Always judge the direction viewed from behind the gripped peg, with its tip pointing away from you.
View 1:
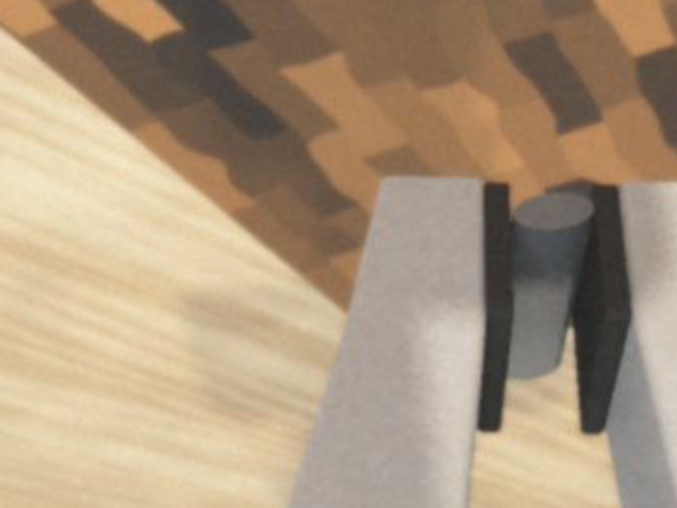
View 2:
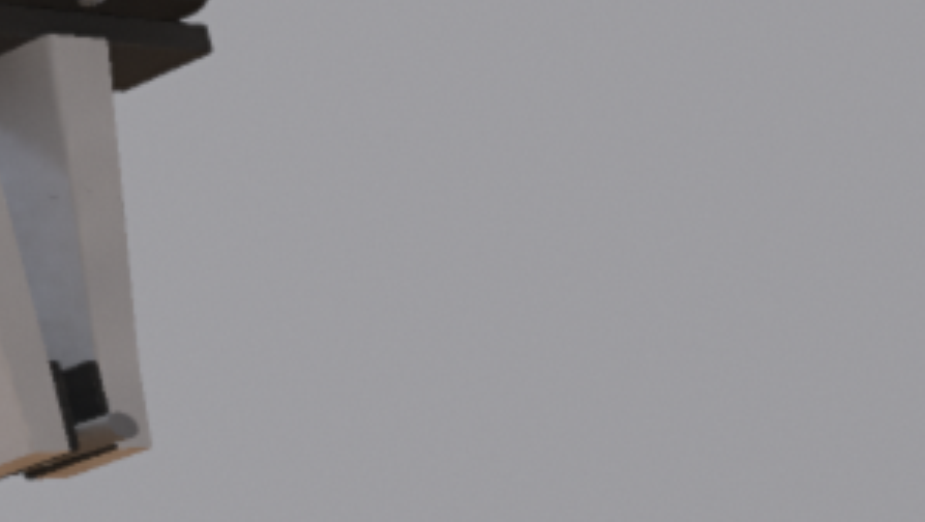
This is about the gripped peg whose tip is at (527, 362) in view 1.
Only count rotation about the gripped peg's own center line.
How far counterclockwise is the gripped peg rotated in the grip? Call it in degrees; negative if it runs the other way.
12
